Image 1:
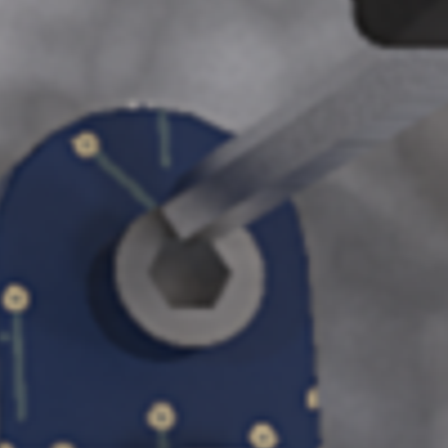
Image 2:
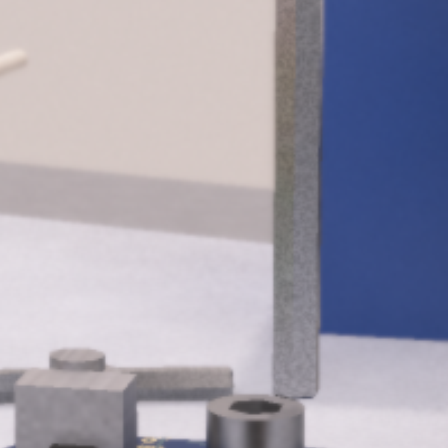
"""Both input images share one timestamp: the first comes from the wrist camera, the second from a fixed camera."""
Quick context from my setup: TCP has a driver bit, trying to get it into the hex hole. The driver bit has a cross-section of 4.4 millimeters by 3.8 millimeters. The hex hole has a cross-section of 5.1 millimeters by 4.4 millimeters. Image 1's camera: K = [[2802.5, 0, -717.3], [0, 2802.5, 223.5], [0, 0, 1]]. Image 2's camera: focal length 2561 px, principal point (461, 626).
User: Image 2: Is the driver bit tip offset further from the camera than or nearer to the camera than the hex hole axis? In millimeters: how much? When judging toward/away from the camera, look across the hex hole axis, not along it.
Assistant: 0.8 mm nearer
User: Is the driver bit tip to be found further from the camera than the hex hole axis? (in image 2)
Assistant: No
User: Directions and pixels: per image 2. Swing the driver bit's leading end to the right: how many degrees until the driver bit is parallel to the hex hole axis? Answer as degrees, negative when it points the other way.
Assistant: 0
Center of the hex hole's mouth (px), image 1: (189, 273)
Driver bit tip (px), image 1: (197, 209)
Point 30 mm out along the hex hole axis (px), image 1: (385, 154)
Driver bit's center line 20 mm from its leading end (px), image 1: (320, 129)
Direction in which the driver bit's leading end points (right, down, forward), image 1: [0.00, 0.20, 0.98]
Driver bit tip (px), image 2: (295, 394)
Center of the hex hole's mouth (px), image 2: (255, 407)
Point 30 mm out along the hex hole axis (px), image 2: (260, 60)
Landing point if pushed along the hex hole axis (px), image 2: (295, 410)
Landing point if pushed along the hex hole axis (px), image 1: (189, 214)
